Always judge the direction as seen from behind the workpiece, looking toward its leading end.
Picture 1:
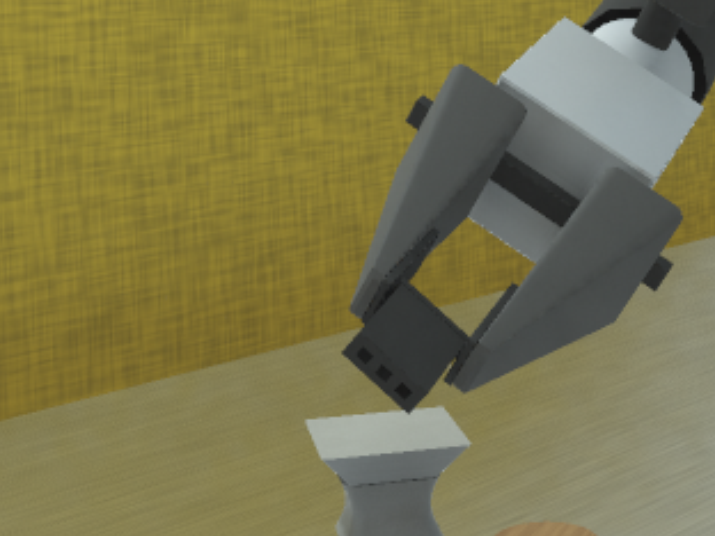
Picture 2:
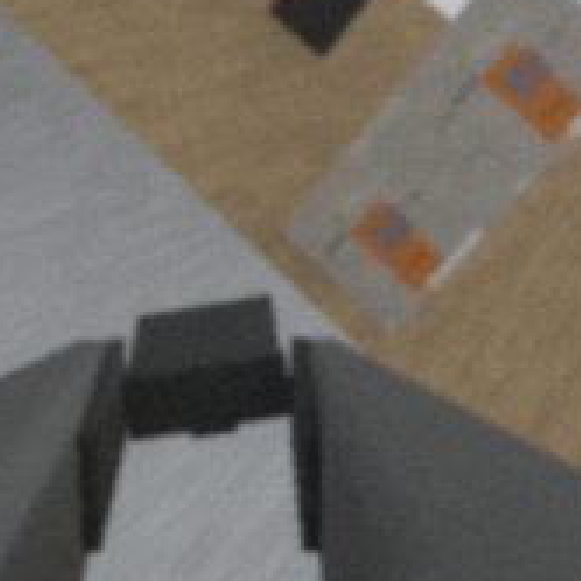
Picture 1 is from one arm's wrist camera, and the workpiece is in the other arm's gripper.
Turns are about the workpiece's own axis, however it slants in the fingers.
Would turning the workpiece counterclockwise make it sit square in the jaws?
no
